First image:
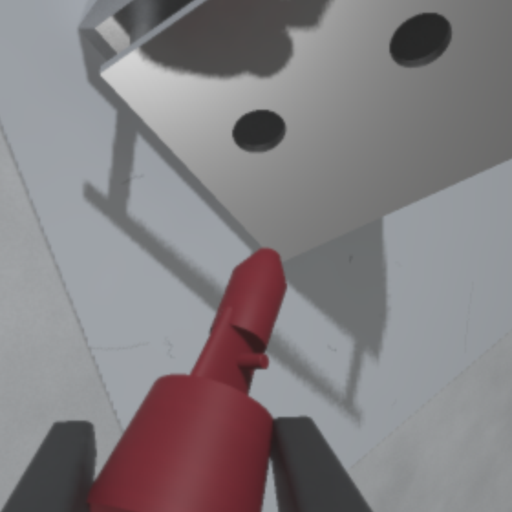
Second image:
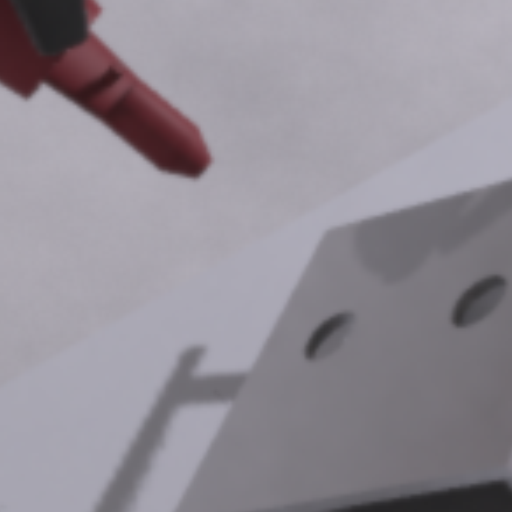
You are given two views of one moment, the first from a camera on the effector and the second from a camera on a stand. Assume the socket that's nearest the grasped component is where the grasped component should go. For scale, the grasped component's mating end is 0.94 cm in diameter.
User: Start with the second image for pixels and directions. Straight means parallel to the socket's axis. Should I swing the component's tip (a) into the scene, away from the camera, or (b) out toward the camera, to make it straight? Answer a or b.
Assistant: a
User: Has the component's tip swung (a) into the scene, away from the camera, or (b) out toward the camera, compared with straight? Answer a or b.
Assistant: b
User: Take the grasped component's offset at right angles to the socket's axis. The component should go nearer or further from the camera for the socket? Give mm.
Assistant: Nearer, 1.7 mm.
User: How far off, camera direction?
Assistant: 1.7 mm too far from the camera.
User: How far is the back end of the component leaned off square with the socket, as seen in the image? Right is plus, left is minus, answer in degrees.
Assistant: -8°
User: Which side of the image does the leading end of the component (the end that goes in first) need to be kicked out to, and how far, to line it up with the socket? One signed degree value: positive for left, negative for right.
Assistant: 8°
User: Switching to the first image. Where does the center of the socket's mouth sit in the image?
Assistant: (259, 131)
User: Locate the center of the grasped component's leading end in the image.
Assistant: (268, 255)
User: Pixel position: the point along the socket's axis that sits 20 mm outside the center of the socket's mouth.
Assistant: (267, 203)
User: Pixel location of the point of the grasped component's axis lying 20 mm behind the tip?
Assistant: (231, 355)
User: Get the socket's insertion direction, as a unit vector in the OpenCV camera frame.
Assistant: [-0.01, -0.83, 0.56]
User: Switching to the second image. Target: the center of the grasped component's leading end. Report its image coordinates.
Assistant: (205, 170)
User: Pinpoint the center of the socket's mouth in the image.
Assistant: (329, 336)
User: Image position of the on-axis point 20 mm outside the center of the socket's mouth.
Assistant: (253, 253)
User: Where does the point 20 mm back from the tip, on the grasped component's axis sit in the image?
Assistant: (108, 91)
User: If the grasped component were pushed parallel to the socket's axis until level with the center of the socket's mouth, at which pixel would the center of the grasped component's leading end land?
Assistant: (342, 318)
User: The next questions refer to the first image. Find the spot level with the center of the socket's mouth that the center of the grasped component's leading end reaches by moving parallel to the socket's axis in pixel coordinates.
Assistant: (253, 117)
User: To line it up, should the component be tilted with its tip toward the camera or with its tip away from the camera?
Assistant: Tilt it 3° with its tip away from the camera.
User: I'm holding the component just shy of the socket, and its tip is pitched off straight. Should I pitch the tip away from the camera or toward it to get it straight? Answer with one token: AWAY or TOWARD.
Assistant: AWAY
